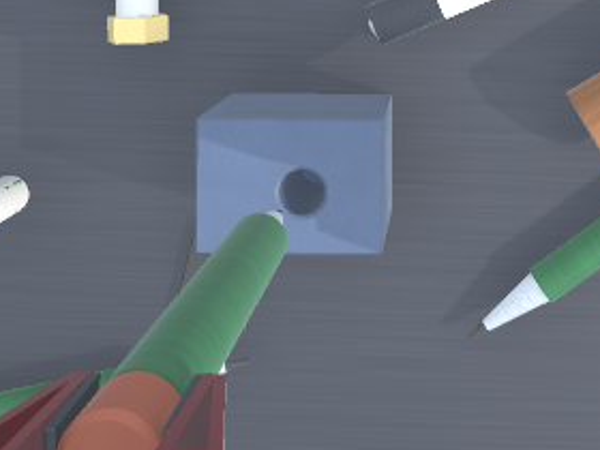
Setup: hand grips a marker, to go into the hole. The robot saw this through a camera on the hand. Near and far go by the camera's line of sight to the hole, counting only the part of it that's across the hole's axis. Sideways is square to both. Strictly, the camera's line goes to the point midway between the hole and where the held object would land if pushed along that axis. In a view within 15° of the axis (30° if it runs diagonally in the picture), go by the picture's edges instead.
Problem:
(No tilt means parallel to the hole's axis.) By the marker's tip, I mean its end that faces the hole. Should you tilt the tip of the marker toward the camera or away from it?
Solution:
toward

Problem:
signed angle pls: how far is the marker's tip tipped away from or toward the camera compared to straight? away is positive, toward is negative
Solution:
+3°

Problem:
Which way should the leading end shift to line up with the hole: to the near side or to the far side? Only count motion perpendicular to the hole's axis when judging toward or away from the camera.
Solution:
Far side
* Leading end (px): [279, 211]
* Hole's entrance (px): [301, 193]
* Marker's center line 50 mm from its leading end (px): [242, 266]
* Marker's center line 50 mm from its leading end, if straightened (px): [236, 279]
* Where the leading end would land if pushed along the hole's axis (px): [301, 177]
